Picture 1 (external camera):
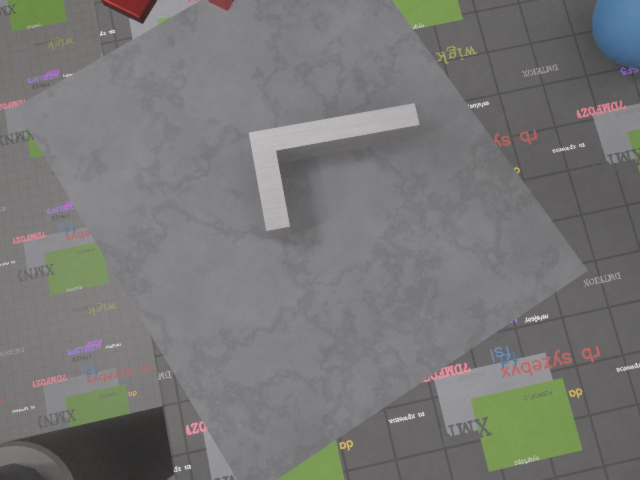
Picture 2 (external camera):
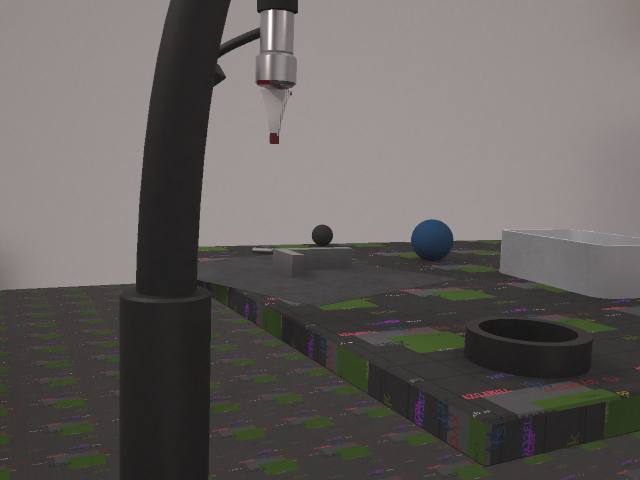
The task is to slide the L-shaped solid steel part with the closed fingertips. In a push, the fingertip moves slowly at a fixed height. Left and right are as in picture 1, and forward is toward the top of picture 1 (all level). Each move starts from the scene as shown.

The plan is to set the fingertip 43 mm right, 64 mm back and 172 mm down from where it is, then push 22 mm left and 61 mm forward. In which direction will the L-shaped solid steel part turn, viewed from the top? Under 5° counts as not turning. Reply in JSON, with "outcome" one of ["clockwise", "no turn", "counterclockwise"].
{"outcome": "clockwise"}

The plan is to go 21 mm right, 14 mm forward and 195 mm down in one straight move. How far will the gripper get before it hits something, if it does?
About 188 mm

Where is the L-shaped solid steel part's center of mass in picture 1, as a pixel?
[314, 154]
